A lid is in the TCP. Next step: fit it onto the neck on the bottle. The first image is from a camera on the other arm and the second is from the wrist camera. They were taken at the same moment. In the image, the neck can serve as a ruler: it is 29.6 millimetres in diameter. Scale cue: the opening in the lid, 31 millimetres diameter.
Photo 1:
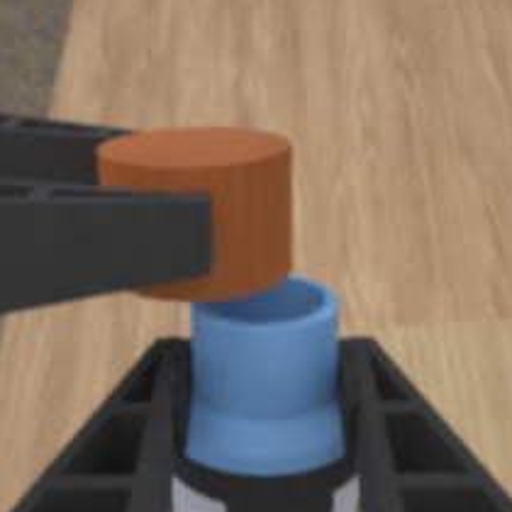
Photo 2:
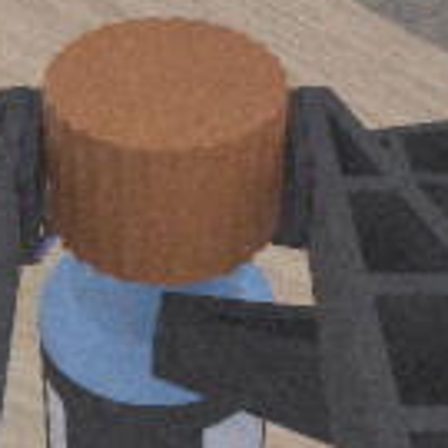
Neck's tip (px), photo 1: [264, 297]
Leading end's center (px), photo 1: [201, 268]
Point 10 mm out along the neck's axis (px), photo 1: [264, 249]
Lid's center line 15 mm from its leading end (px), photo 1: [197, 192]
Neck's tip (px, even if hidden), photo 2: [157, 192]
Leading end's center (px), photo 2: [164, 207]
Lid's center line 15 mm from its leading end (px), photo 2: [165, 127]
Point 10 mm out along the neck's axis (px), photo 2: [157, 143]
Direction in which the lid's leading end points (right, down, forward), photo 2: [-0.01, 0.84, 0.54]
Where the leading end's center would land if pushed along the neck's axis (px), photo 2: [163, 240]
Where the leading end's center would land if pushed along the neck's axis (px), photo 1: [203, 299]
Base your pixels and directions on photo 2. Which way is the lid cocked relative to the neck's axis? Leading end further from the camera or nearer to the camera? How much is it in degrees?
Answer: 1° further
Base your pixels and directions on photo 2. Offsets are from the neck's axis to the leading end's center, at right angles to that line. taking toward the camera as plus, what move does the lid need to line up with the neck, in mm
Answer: -12.1 mm
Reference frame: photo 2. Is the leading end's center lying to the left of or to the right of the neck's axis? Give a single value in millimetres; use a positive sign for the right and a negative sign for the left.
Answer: 1.1
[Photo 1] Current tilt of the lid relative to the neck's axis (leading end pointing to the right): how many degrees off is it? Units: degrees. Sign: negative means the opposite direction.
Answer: 1
